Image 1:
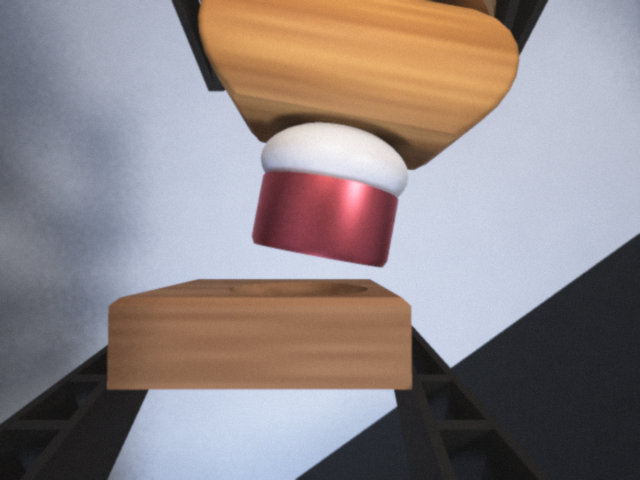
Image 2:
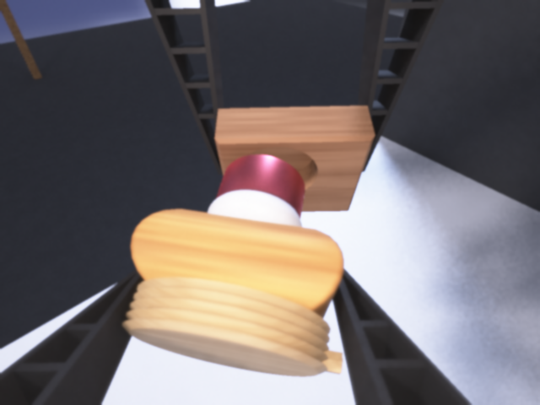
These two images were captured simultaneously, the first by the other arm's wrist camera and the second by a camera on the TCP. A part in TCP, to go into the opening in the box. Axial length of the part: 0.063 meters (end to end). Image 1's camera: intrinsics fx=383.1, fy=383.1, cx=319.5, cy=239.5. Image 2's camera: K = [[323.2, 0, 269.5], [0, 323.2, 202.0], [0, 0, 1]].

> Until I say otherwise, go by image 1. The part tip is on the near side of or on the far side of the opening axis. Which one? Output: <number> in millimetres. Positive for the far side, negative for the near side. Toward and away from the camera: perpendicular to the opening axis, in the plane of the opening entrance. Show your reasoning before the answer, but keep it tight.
Image 1: tip at [318, 255], opening at [299, 288]
Image 2: tip at [265, 181], opening at [277, 174]
Let g be the gap along the axis, d the offset away from image 1's camera, and s the offset to the right in image 1
s ≈ 4.6 mm
In image 1 it looks 7.5 mm out along the axis: 1.0 g + 0.1 d = 7.5
In image 2 it looks 2.4 mm out along the axis: 0.79 g + 0.62 d + 0.01 s = 2.4
Solving: g = 8.2 mm, d = -6.6 mm
Answer: -6.6
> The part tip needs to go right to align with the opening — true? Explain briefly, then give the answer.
Tip at [318, 255], opening at [299, 288]
Gap along the axis ≈ 8.2 mm
Pushed straight in, it lands at [318, 290]
Its miss has a component of 19.0 px right
Scale that way ≈ 4.16 px/mm
Offset = 19.0 / 4.16 = 4.6 mm
Answer: No
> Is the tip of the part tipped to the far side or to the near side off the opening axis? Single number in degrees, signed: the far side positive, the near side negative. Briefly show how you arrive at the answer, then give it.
If it were straight, the part would be seen about 89° from end-on
It's seen about 89° from end-on
Its back end leans 89 - 89 = 0°
Answer: 0
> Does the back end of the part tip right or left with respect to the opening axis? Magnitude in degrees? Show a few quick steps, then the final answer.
Tip at [318, 255]
50 mm back along its center line: [357, 45]
If it were straight, that would be at [318, 43]
The difference has a component of 38.9 px right
At about 4.24 px/mm, that's 38.9 / 4.24 = 9.2 mm
Its back end leans asin(9.2 / 50) = 11° that way, so its tip points left
Answer: Right, 11°
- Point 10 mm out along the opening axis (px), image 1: [299, 247]
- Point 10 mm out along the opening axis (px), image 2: [277, 194]
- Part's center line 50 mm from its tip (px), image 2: [234, 309]
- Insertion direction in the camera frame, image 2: [-0.01, -0.84, 0.55]
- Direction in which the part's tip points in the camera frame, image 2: [0.18, -0.82, 0.54]
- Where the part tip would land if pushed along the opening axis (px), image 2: [265, 164]
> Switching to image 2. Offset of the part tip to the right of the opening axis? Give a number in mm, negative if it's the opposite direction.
-4.8
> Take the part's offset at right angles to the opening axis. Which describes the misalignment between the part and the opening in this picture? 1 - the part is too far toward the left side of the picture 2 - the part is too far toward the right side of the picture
1
